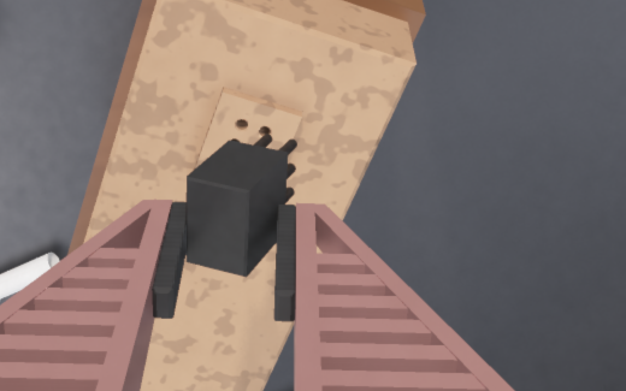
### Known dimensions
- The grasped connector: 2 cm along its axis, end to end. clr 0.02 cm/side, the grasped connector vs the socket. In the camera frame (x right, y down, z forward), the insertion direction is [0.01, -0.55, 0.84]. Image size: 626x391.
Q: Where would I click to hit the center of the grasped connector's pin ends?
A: (278, 165)
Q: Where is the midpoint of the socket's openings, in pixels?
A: (245, 148)
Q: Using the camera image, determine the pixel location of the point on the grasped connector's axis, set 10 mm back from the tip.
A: (248, 195)
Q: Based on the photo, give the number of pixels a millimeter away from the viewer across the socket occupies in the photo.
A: 5.8
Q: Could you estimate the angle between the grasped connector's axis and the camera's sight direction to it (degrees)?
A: 32
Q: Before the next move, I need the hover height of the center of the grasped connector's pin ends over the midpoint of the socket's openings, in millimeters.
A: 13.3
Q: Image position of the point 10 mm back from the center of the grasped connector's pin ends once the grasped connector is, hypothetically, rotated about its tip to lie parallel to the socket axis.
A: (277, 208)
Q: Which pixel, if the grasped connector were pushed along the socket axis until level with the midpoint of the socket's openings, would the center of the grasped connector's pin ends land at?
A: (280, 115)
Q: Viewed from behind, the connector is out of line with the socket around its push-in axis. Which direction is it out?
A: Counterclockwise
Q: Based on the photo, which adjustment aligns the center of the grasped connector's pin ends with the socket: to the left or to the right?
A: left
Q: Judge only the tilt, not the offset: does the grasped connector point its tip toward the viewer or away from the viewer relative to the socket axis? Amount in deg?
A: 7° away
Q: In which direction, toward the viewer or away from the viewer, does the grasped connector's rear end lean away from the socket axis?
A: toward
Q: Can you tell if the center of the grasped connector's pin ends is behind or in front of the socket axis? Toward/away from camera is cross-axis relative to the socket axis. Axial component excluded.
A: in front
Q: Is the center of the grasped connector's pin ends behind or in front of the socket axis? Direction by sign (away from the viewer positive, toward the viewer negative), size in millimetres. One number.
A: -5.8
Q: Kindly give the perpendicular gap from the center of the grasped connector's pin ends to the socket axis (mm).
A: 7.5
